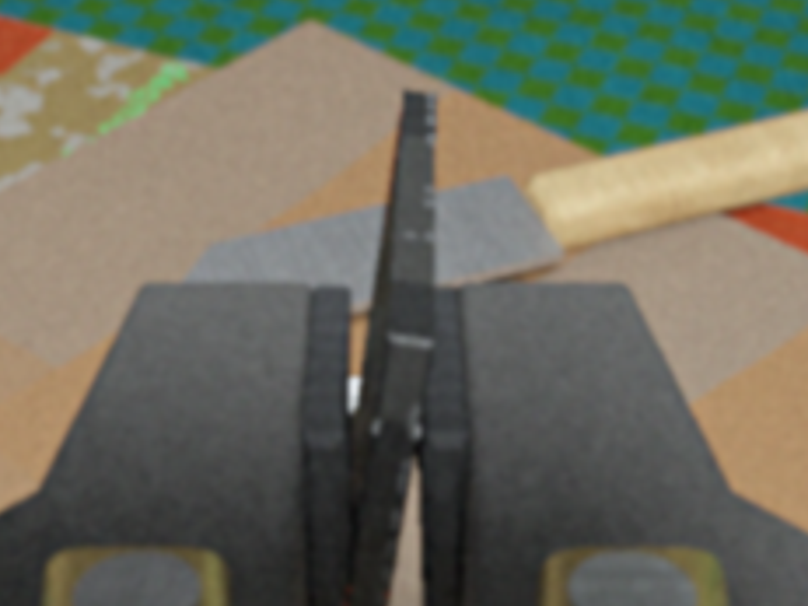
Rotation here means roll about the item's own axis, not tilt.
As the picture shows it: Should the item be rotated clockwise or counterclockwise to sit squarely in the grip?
Counterclockwise
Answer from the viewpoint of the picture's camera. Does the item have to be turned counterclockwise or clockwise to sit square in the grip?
Counterclockwise
